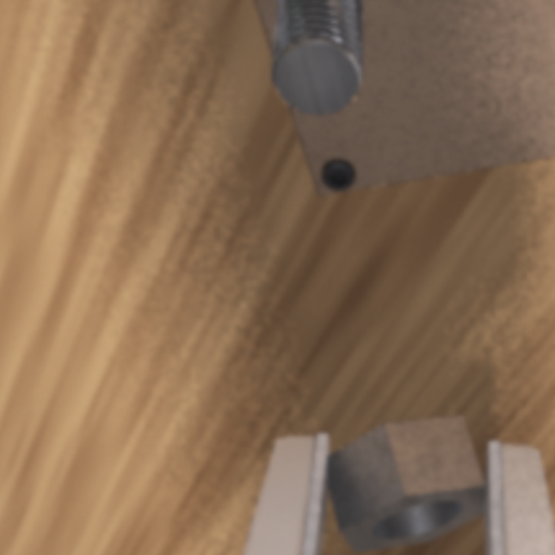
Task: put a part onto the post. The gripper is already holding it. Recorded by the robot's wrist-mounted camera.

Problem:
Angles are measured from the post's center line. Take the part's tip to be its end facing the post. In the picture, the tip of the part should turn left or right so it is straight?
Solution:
right
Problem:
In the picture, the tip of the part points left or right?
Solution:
left
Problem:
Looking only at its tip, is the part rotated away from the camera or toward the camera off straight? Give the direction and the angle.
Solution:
Toward the camera, 16°
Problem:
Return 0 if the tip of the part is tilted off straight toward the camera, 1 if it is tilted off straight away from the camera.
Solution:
0
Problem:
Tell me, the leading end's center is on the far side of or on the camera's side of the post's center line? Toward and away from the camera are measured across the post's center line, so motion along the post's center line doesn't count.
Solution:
far side
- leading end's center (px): (397, 449)
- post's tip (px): (316, 80)
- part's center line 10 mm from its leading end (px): (417, 519)
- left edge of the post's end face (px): (272, 79)
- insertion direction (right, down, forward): [-0.05, -0.74, 0.67]
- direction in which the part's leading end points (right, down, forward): [-0.28, -0.87, 0.41]
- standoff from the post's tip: 33.0 mm
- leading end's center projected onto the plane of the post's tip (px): (393, 280)
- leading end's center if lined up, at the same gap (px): (308, 251)
